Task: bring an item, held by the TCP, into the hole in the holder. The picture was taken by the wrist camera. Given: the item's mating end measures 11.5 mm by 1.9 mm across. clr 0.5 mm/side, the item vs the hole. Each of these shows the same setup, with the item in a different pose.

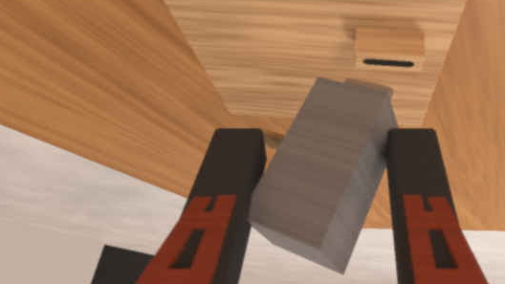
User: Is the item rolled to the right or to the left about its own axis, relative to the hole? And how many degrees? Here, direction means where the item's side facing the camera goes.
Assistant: 16 degrees left

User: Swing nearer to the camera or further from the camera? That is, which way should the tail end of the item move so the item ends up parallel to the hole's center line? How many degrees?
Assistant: 4 degrees further

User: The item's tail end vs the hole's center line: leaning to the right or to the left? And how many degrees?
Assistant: 19 degrees left

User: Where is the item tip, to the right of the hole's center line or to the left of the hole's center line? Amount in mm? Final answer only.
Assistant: 4.0 mm left

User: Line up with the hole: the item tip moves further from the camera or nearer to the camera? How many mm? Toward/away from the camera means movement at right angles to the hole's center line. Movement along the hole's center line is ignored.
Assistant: 8.7 mm further

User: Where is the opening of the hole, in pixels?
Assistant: (388,63)

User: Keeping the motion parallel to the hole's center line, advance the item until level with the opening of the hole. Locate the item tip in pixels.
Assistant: (372,42)

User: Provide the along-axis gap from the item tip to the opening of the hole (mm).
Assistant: 10.7

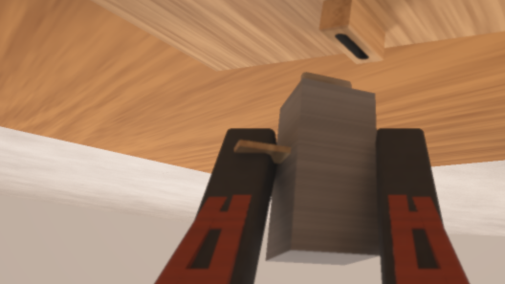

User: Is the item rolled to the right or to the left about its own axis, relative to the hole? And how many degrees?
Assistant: 38 degrees left

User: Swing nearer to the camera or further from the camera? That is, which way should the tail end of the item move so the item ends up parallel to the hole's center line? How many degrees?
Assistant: 7 degrees further

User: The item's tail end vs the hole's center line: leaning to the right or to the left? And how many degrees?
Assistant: 5 degrees right

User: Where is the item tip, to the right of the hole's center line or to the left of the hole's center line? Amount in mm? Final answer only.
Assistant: 4.6 mm left

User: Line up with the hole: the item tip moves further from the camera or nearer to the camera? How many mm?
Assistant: 2.9 mm nearer

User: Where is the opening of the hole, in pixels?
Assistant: (352,47)

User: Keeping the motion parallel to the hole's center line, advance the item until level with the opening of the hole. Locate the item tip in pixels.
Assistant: (330,50)

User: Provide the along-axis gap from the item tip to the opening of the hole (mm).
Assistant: 6.7

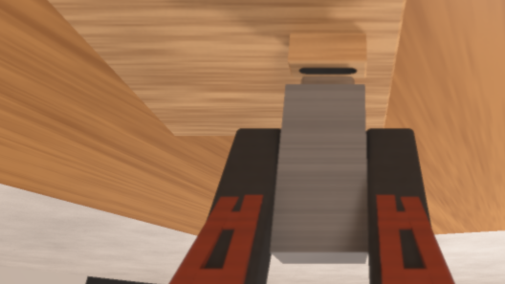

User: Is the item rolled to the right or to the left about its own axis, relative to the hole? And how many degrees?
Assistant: 0 degrees

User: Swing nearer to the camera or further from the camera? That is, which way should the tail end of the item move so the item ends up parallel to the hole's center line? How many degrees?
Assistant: 0 degrees

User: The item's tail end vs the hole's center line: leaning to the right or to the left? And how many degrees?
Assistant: 0 degrees

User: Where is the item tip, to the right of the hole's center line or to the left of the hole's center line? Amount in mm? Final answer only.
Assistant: 0.0 mm

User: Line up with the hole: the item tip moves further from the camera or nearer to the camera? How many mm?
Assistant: 0.0 mm

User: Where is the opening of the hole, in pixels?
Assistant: (328,70)

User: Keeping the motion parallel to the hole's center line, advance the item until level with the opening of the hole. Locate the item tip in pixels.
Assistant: (328,70)

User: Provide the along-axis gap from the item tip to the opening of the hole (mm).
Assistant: 1.8

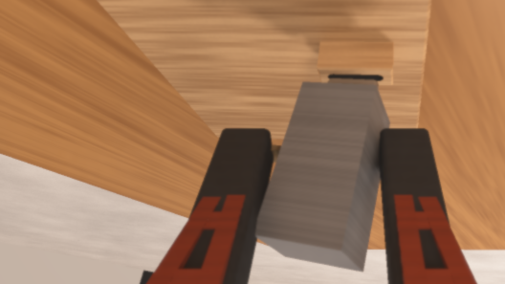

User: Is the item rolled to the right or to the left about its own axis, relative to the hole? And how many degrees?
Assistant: 10 degrees left

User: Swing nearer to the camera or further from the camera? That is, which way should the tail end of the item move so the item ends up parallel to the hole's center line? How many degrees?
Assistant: 2 degrees further

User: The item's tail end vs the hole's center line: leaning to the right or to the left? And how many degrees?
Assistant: 8 degrees left

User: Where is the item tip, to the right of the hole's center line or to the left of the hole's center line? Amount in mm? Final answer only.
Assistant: 0.4 mm left

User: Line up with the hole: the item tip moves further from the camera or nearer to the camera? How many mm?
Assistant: 2.9 mm further

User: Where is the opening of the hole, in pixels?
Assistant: (355,77)

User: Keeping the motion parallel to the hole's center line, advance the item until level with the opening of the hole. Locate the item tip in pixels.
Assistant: (354,70)

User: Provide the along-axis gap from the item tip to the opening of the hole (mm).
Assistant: 2.7

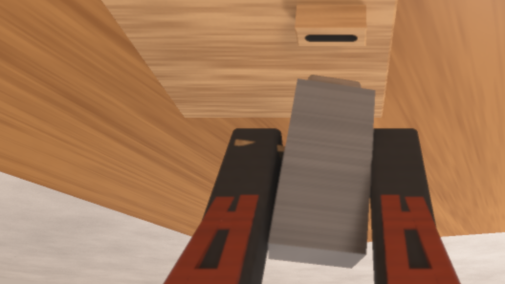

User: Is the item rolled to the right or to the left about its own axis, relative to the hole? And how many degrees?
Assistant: 9 degrees right

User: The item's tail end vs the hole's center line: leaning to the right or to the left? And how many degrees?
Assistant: 5 degrees left

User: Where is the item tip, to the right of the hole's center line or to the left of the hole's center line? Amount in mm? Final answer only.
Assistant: 1.1 mm right

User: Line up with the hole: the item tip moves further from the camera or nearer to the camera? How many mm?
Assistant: 2.5 mm further

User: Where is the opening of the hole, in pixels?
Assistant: (331,38)

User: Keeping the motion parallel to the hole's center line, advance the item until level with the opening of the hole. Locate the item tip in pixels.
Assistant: (336,32)

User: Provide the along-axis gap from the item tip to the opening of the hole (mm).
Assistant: 13.0
